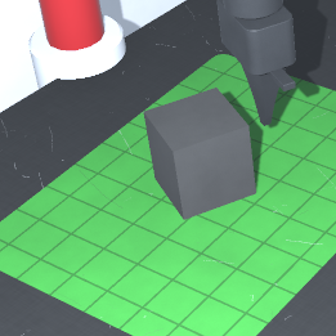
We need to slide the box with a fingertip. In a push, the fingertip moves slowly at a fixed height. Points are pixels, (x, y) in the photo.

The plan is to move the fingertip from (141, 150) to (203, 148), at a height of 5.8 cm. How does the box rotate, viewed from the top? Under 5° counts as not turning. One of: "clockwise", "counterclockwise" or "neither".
counterclockwise
